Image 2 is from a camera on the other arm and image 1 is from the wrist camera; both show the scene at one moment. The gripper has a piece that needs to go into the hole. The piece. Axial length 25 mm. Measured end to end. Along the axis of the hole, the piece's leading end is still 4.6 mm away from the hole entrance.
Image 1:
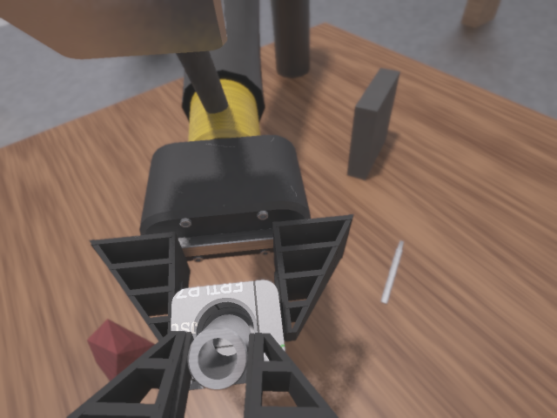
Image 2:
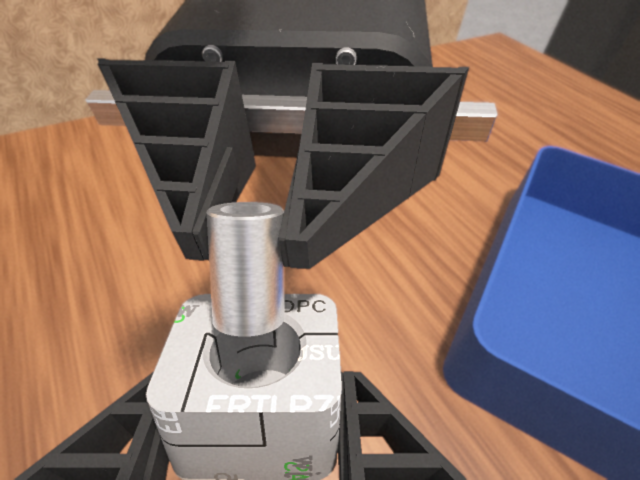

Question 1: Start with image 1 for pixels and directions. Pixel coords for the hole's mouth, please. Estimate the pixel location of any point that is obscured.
[224, 330]
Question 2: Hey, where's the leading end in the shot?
[228, 339]
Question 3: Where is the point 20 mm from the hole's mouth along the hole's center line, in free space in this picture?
[216, 321]
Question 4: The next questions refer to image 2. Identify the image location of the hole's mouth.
[255, 344]
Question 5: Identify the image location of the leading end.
[248, 318]
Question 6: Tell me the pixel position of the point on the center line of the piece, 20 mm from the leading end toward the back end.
[246, 231]
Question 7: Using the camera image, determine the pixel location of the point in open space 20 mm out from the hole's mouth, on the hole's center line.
[246, 272]
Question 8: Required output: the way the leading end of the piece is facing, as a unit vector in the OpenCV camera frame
[-0.02, 0.96, 0.28]
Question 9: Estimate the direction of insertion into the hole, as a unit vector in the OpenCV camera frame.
[0.00, 0.84, 0.55]
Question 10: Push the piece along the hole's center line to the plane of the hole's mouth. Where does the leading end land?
[250, 332]
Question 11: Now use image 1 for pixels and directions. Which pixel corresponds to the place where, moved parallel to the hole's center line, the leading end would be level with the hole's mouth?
[229, 340]
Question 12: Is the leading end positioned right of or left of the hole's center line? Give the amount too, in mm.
Right, 1.8 mm
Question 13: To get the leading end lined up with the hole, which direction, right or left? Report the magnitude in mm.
Left, 1.8 mm
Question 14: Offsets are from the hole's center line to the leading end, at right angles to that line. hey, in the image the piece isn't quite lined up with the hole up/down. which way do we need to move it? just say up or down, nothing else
up
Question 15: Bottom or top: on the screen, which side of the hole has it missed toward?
bottom
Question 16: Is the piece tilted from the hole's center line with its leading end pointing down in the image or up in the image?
Up
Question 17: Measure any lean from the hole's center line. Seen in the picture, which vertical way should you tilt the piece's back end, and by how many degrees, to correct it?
Up, 17°
